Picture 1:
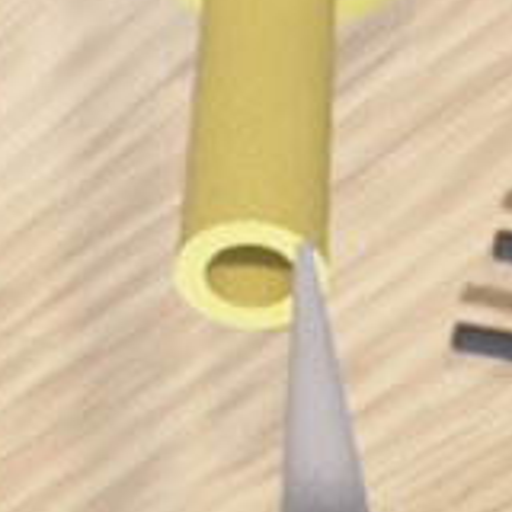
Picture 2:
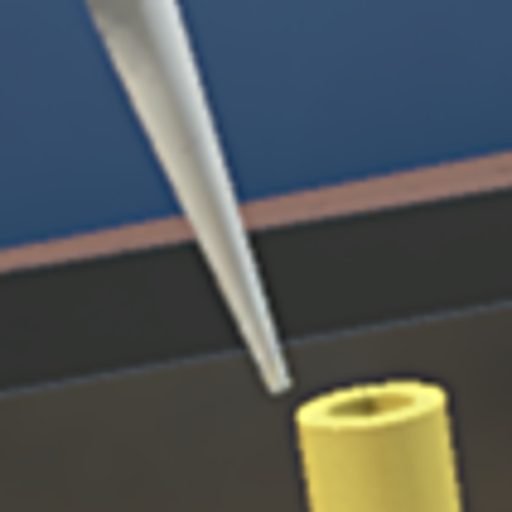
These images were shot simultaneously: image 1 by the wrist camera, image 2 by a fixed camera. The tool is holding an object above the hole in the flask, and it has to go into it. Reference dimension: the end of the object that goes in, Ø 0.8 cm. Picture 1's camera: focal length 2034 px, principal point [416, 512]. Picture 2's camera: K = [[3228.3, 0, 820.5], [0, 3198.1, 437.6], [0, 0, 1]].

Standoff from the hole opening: 2.6 mm
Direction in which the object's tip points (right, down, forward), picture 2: [0.30, 0.90, 0.31]
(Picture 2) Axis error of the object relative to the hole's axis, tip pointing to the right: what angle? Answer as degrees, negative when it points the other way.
11.5
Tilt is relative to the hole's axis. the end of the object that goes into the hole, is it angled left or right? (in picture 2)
right
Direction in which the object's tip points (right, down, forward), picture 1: [-0.09, -0.68, 0.73]
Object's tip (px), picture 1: [303, 247]
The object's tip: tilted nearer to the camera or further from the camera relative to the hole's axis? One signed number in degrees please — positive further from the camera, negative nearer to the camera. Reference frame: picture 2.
0.2
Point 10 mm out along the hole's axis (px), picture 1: [245, 359]
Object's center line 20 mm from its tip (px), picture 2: [205, 192]
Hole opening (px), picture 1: [251, 276]
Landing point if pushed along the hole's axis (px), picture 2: [284, 414]
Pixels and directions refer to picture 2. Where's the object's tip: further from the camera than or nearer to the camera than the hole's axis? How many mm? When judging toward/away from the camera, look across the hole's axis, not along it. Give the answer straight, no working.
1.6 mm further
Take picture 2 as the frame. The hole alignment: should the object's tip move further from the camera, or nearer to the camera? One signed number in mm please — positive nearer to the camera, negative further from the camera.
1.6
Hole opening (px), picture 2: [370, 405]
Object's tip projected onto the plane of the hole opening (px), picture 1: [304, 225]
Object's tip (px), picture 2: [280, 388]
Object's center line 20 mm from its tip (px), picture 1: [315, 392]
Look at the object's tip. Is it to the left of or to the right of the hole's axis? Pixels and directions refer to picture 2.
Left
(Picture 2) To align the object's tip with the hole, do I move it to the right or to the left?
Right
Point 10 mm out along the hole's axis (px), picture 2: [355, 304]
